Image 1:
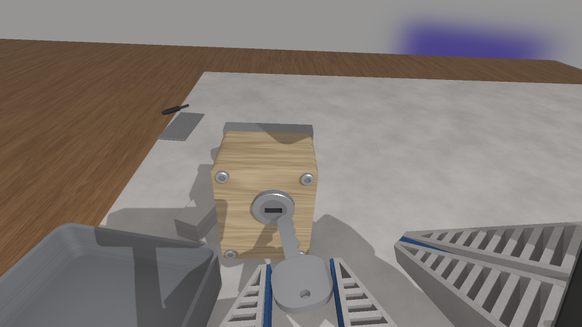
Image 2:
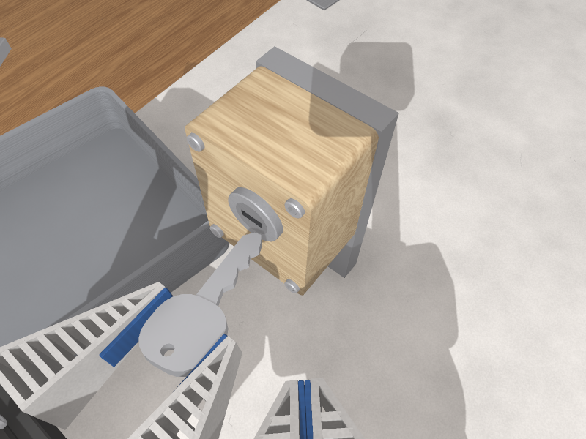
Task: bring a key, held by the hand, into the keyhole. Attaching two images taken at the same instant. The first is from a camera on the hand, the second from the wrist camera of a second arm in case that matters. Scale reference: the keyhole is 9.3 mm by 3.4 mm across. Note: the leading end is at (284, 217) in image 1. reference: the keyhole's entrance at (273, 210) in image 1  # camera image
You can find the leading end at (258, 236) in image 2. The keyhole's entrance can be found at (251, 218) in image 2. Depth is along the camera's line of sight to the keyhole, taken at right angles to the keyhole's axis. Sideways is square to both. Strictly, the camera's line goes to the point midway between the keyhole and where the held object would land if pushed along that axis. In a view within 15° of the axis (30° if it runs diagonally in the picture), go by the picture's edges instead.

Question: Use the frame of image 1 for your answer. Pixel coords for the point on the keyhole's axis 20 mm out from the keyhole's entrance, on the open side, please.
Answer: (272, 240)
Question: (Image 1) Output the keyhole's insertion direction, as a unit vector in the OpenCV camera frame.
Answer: [-0.02, -0.56, 0.83]
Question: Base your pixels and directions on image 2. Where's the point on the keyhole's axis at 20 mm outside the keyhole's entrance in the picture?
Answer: (212, 258)
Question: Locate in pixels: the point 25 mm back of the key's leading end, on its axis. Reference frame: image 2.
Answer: (217, 290)
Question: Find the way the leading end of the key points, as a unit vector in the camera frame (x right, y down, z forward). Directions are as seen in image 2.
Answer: [0.49, -0.66, 0.57]
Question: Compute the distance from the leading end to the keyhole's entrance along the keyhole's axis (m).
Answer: 0.003
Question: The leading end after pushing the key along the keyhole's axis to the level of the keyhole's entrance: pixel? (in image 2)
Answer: (264, 229)
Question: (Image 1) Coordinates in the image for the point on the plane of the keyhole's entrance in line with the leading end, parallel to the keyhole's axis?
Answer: (284, 212)
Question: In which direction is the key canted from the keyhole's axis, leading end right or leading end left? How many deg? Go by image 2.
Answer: 5° left
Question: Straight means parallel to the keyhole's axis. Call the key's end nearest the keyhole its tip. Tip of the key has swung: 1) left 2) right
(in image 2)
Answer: 1
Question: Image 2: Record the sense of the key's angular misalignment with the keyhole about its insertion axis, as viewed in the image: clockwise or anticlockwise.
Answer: anticlockwise
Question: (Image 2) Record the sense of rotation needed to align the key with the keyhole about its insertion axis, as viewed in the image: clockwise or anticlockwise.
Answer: clockwise
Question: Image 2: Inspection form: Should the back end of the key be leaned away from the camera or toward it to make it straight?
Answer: The back end should be leaned 10° away from the camera.
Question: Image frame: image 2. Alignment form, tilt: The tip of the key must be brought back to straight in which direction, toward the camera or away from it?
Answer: The tip must be brought back 10° toward the camera.
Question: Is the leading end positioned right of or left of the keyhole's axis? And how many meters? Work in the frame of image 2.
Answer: 0.006 m right
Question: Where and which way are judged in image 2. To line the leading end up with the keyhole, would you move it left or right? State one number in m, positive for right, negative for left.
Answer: -0.006
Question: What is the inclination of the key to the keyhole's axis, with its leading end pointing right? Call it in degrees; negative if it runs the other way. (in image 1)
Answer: -9
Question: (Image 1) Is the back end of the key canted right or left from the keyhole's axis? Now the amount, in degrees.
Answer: 9° right
